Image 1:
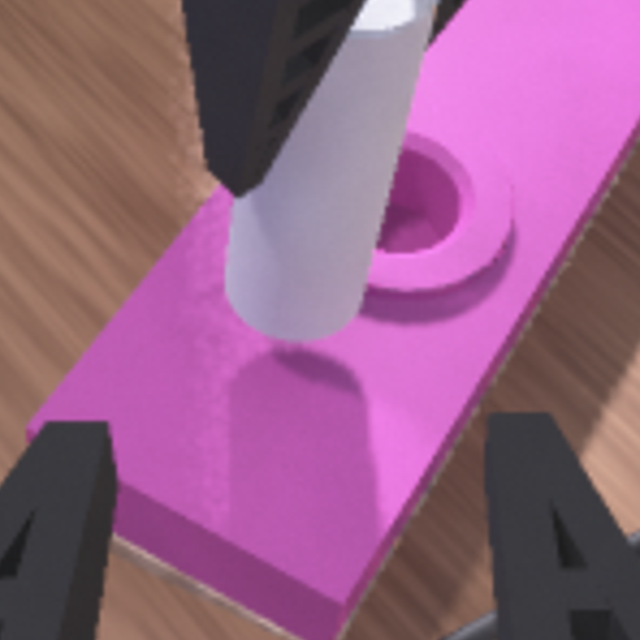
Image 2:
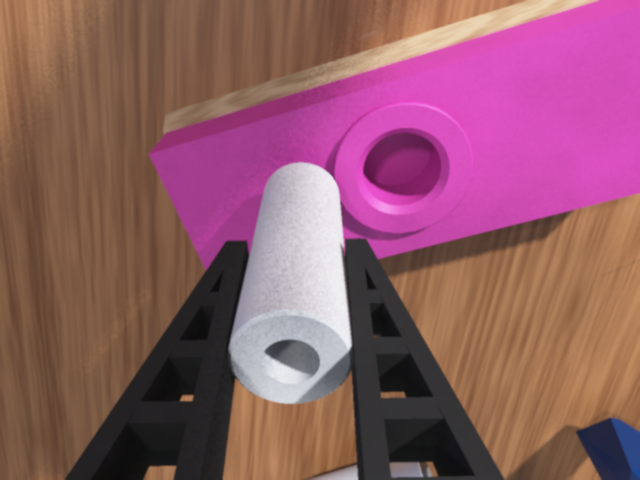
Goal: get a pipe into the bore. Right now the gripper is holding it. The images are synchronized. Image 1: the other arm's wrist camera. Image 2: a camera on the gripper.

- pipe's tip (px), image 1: [294, 282]
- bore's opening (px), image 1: [396, 191]
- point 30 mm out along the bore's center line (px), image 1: [428, 65]
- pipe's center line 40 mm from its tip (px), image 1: [326, 108]
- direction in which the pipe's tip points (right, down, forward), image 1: [-0.14, 0.49, 0.86]
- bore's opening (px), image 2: [402, 173]
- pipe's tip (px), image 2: [301, 198]
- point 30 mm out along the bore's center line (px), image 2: [421, 222]
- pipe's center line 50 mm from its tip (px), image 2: [294, 308]
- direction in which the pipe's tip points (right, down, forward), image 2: [0.00, -0.50, 0.87]
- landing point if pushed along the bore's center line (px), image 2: [302, 189]
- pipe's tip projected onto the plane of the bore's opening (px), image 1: [290, 303]

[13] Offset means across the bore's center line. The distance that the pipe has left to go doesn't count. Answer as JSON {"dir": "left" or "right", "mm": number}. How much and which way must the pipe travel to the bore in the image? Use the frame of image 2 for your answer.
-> {"dir": "right", "mm": 29.3}

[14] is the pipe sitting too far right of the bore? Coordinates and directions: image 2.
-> no

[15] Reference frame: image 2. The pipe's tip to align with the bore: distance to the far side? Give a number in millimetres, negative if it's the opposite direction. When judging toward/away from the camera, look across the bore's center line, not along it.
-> -0.3

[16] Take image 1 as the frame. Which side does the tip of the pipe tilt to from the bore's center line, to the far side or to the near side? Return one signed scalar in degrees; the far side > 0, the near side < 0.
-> 0
